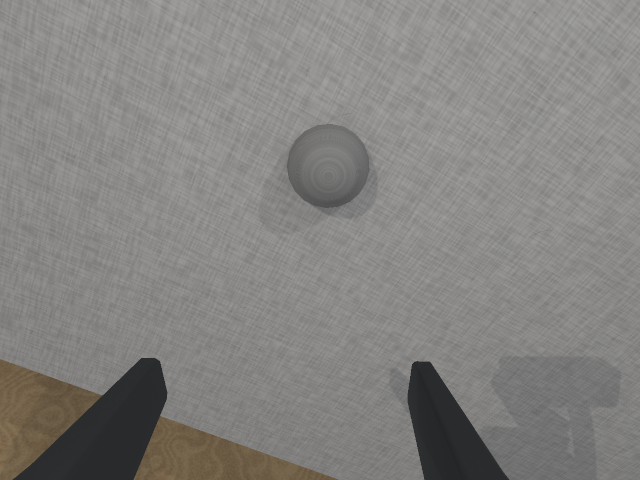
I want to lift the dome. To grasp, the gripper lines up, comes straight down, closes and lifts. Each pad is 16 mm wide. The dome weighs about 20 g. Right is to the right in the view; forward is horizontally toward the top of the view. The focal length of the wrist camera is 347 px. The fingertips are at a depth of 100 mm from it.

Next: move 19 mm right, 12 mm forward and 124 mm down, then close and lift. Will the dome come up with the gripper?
No
